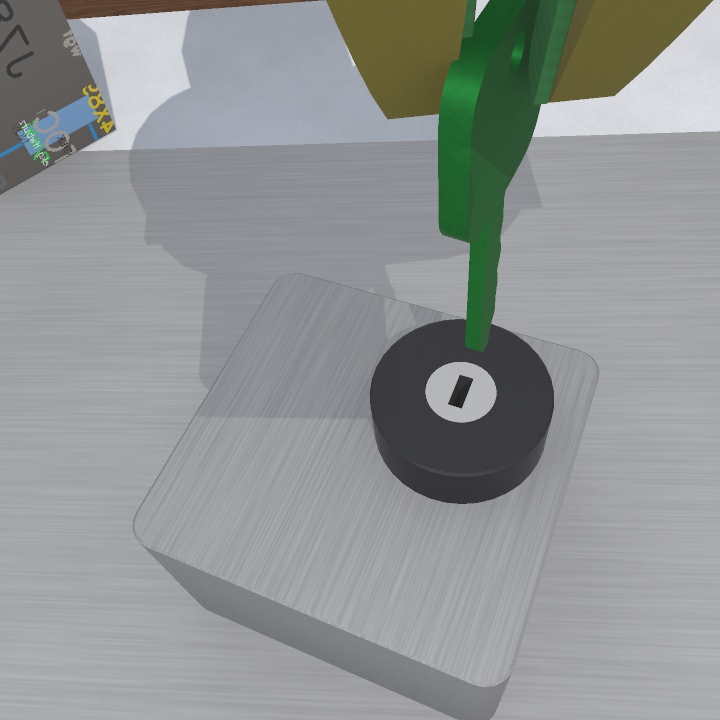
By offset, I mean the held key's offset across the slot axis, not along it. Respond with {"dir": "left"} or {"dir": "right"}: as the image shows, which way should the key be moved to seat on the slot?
{"dir": "left"}
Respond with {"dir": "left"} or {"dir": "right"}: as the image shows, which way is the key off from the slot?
{"dir": "right"}
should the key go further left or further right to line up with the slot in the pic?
further left
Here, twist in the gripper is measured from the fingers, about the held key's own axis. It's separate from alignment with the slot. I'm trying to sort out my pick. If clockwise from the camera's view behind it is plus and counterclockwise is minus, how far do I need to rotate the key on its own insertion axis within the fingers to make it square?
-30°
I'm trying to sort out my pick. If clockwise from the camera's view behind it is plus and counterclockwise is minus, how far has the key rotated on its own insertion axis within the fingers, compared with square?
30°
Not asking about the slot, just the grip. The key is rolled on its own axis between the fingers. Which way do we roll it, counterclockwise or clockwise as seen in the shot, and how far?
Counterclockwise, 30°
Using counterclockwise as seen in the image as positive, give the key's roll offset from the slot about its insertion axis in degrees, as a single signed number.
-4
